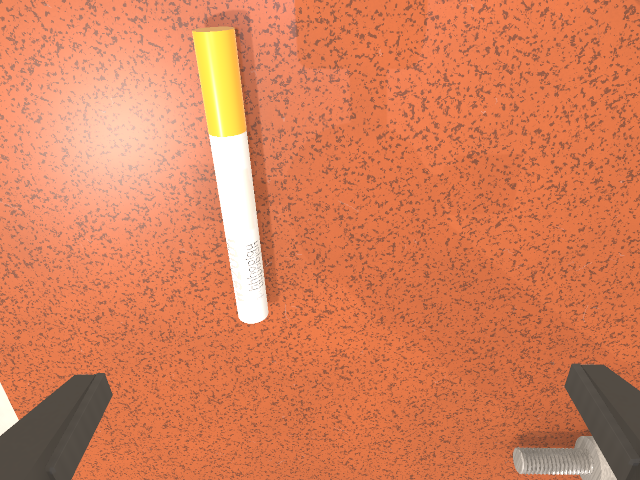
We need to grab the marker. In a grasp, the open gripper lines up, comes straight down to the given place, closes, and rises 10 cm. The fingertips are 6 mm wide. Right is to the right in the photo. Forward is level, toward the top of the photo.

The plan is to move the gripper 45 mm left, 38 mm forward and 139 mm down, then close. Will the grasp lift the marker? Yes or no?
Yes

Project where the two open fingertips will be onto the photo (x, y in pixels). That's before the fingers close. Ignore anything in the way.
[114, 43] and [319, 35]
